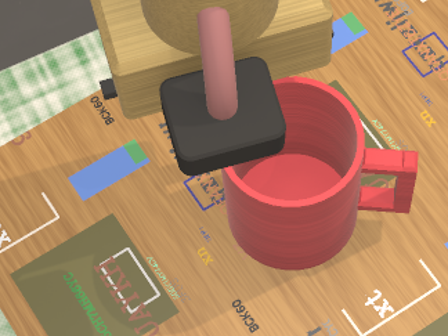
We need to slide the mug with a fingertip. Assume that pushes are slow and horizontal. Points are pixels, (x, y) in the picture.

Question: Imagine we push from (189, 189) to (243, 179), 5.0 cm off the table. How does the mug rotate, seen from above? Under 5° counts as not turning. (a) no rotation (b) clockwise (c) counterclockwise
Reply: a

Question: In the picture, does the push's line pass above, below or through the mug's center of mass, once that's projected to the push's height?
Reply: Through it

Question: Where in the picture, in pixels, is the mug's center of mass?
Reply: (303, 182)

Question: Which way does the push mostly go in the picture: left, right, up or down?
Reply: right
